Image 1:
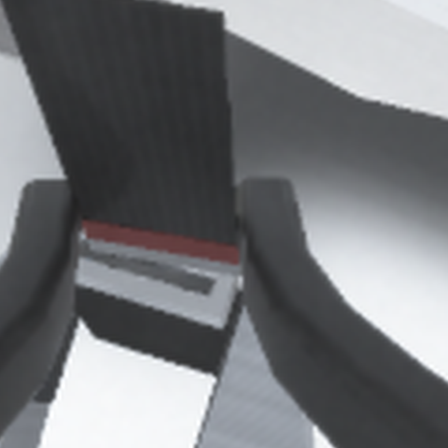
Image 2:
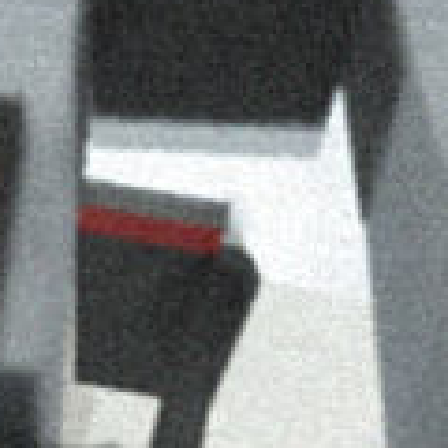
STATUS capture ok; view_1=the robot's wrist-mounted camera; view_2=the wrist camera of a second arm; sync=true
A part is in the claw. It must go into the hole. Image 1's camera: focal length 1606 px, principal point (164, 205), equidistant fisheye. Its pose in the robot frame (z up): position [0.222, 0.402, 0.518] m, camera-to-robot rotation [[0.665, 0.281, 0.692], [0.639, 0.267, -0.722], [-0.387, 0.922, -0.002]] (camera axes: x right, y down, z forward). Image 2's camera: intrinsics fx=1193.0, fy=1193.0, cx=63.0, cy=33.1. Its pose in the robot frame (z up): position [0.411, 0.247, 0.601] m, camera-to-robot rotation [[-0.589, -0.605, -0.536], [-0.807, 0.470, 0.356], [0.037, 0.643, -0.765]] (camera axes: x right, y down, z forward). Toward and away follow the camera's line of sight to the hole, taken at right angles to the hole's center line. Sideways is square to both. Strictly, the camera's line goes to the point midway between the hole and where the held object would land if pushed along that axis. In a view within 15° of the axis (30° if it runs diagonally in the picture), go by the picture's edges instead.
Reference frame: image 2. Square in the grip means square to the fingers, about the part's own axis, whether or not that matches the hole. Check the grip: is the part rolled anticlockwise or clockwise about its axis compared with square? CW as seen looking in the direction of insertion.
Clockwise
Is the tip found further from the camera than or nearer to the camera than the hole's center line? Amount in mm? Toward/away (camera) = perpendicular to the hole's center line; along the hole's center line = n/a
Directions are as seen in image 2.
1.4 mm nearer
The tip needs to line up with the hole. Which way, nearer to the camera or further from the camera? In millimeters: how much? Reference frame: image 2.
1.4 mm further
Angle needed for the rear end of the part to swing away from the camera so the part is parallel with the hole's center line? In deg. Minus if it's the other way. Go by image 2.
-1
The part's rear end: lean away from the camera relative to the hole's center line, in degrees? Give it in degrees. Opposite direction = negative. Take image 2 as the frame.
1
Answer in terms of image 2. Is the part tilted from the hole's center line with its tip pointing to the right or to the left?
Right
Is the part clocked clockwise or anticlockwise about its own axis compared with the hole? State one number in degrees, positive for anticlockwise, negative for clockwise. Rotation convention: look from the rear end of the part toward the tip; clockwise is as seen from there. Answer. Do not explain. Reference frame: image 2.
7
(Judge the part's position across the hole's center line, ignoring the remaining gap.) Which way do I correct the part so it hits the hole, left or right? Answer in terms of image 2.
right
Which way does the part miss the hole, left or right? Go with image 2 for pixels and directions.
left
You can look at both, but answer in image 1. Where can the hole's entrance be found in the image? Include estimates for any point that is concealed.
(140, 264)
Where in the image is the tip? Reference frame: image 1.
(165, 258)
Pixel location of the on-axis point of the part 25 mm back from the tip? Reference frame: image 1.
(147, 174)
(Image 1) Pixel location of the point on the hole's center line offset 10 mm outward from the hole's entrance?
(129, 238)
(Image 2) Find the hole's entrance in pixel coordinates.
(205, 127)
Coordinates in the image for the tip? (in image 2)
(153, 192)
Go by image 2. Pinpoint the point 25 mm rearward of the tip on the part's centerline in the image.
(140, 293)
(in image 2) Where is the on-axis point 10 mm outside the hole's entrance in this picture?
(198, 181)
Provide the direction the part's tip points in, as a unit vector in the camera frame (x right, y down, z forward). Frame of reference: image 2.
[0.00, -0.57, -0.82]
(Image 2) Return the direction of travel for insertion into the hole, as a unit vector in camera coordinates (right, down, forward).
[-0.02, -0.59, -0.80]
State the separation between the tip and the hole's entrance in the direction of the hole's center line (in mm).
10.8
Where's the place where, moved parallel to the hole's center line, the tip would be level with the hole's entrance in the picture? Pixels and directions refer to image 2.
(157, 134)
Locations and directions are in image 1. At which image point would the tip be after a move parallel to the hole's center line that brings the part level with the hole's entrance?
(175, 285)
